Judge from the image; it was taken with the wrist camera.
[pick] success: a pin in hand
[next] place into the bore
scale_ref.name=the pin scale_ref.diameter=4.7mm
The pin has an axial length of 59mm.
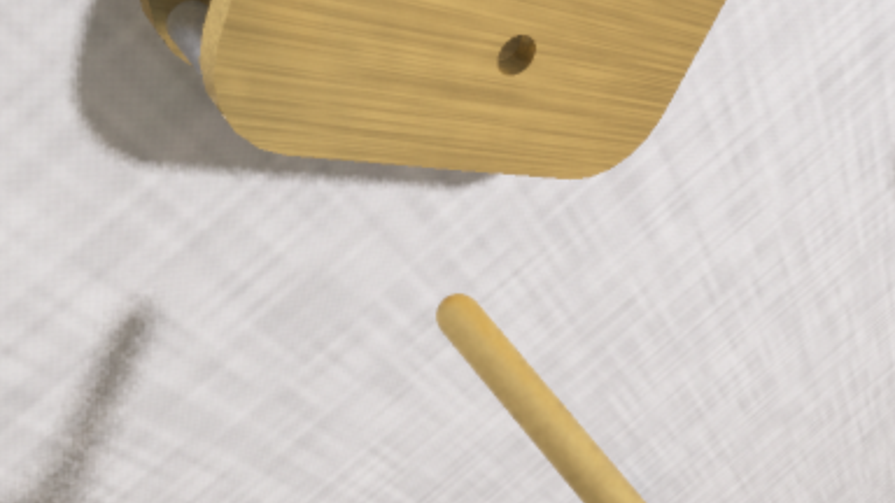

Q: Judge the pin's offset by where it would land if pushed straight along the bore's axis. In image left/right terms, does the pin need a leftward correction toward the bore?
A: No
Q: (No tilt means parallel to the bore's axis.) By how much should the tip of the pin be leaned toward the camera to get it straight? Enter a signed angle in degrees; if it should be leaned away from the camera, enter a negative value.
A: -6°
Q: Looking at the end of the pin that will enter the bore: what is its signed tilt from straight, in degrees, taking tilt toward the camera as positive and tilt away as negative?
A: 6°
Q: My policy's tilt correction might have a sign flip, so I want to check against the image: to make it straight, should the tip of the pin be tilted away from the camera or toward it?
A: The tip should be tilted away from the camera.
